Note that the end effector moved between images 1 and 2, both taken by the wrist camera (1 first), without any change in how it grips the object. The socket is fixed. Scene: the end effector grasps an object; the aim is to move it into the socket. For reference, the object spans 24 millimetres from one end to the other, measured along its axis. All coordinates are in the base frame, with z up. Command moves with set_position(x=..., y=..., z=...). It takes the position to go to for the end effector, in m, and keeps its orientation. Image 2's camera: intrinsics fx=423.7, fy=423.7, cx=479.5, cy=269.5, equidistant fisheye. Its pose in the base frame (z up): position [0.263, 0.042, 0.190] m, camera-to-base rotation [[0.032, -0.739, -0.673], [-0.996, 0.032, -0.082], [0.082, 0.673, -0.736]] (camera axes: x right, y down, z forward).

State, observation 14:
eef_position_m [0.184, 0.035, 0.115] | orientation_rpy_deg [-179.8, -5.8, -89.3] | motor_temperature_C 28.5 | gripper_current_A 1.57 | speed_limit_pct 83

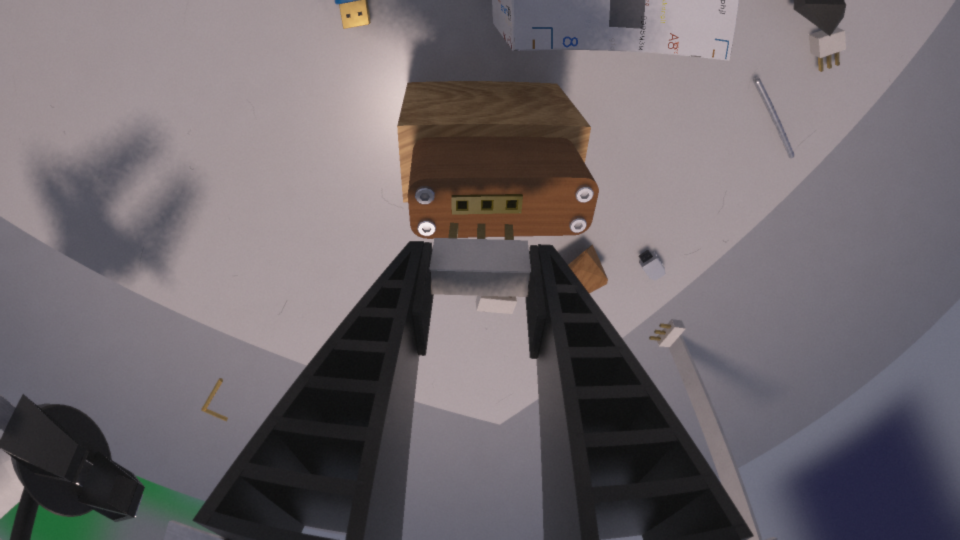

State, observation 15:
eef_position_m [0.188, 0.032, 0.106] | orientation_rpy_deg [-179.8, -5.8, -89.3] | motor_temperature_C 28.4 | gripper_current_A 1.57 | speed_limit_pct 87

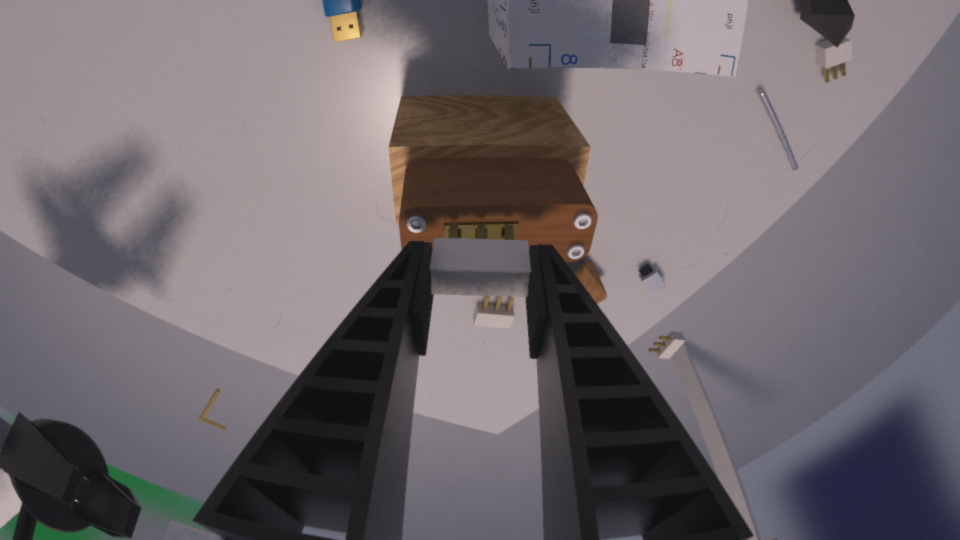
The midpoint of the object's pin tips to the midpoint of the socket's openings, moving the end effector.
set_position(x=0.183, y=0.032, z=0.103)
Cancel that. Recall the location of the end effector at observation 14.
[0.184, 0.035, 0.115]
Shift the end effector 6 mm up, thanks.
set_position(x=0.188, y=0.032, z=0.112)
